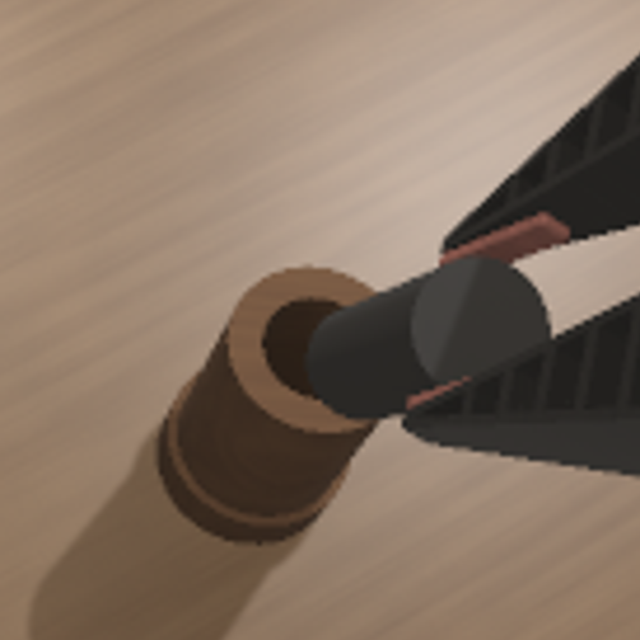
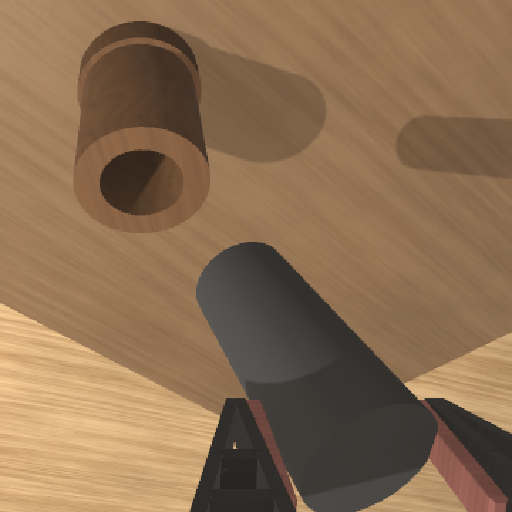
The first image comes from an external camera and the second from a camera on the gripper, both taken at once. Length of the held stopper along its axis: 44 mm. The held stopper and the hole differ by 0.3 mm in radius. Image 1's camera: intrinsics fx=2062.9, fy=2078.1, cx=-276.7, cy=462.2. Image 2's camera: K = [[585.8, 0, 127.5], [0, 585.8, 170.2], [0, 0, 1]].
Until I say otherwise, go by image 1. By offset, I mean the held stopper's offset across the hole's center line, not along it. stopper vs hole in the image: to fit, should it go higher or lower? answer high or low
high
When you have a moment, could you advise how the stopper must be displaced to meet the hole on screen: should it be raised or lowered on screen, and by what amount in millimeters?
Raised, 20.0 mm
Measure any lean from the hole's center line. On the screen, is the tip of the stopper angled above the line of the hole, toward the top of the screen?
Yes
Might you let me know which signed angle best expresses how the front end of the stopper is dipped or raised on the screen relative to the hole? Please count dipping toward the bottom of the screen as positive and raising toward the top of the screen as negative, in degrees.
-18°
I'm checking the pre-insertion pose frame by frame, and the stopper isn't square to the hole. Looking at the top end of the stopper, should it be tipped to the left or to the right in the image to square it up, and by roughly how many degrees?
To the left, about 6°
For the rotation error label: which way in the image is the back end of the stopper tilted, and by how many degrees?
Right, 6°
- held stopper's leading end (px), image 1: [361, 363]
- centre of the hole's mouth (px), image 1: [318, 348]
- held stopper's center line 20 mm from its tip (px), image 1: [411, 349]
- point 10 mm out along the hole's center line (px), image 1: [333, 325]
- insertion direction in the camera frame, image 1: [-0.02, 0.38, 0.92]
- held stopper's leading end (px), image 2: [241, 282]
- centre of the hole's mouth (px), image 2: [141, 184]
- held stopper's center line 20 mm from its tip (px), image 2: [287, 347]
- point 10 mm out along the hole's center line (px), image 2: [142, 209]
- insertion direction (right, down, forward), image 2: [0.00, -0.62, 0.79]
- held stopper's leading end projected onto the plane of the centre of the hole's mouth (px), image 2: [220, 178]
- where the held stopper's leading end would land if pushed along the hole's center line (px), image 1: [306, 441]
